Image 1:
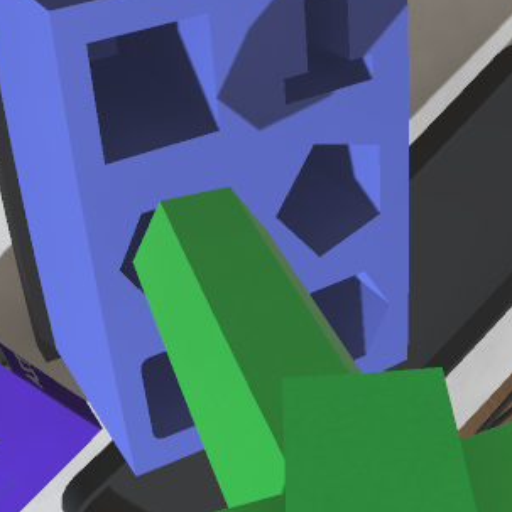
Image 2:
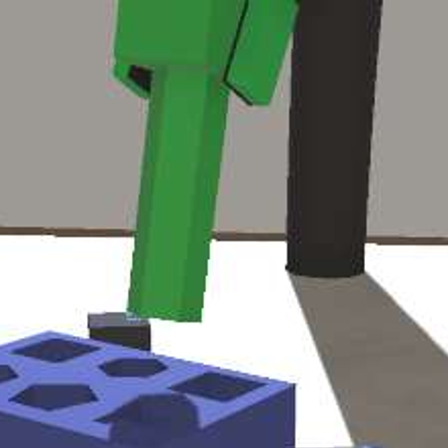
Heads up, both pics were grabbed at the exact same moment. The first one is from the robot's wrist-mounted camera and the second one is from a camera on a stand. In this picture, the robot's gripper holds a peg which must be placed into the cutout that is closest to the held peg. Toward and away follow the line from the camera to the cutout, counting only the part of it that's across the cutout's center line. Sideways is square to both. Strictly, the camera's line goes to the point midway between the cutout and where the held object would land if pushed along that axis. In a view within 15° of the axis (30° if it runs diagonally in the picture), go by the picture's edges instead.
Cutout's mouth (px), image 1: [177, 250]
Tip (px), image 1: [201, 247]
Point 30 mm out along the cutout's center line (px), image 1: [240, 316]
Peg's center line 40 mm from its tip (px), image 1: [261, 363]
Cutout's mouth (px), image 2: [133, 367]
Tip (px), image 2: [163, 316]
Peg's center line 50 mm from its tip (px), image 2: [179, 179]
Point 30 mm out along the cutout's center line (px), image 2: [130, 290]
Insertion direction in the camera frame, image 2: [-0.02, 0.92, 0.39]
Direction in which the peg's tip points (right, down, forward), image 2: [-0.14, 0.96, 0.23]
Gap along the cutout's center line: 21.4 mm
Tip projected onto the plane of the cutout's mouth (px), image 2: [165, 371]
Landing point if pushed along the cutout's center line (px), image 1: [158, 203]
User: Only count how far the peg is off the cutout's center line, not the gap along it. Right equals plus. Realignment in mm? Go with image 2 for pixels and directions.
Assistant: -12.1 mm
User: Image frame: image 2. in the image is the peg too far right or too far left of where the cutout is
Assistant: too far right
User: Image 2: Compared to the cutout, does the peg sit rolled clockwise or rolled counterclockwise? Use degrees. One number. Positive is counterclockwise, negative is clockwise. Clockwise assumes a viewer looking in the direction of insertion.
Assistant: -0.2
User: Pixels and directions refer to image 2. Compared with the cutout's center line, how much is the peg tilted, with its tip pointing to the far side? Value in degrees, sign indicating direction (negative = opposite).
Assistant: -8.7
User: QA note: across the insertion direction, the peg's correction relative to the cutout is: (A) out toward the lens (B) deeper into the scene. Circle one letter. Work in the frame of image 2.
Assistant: B
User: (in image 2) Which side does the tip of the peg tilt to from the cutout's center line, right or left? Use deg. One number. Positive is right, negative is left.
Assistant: -8.2
